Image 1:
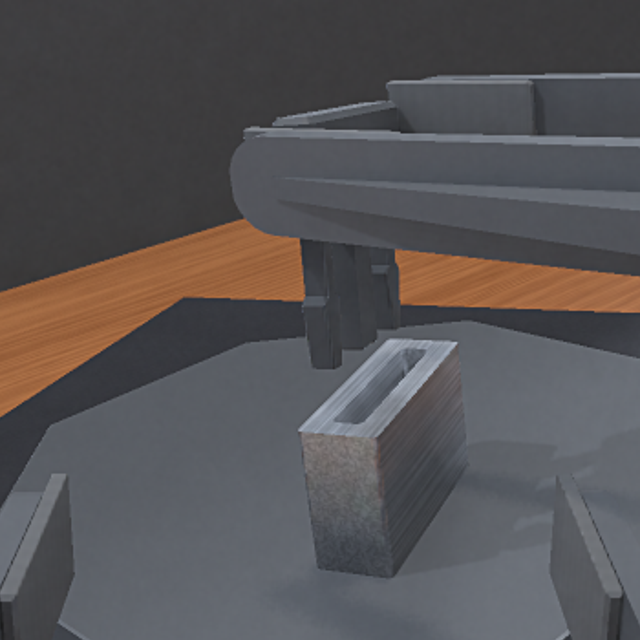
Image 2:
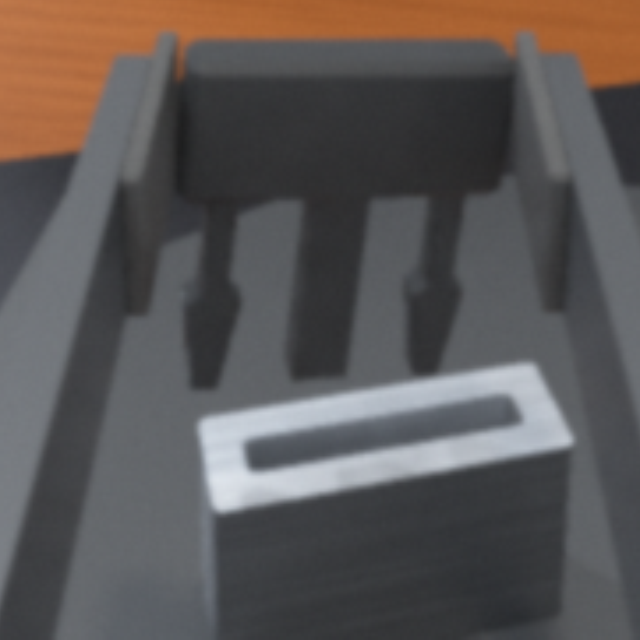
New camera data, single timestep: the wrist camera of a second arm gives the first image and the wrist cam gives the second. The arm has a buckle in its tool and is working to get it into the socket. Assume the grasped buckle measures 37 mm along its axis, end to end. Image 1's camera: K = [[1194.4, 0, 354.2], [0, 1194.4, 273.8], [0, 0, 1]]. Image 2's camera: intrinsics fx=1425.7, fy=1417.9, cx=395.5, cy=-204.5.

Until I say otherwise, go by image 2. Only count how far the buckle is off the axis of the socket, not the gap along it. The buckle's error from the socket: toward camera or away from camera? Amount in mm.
Toward camera, 1.8 mm.
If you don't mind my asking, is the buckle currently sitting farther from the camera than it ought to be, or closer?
closer
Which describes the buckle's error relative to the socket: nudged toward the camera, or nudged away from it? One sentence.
It's nudged toward the camera.
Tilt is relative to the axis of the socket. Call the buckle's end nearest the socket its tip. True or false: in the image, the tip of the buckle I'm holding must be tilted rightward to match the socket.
True
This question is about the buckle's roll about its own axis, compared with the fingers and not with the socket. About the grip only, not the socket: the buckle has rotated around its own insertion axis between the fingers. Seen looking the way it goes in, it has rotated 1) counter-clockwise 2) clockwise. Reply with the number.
1
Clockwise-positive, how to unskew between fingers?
+13°
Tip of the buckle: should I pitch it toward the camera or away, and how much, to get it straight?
Away, 3°
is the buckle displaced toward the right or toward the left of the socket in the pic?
toward the left
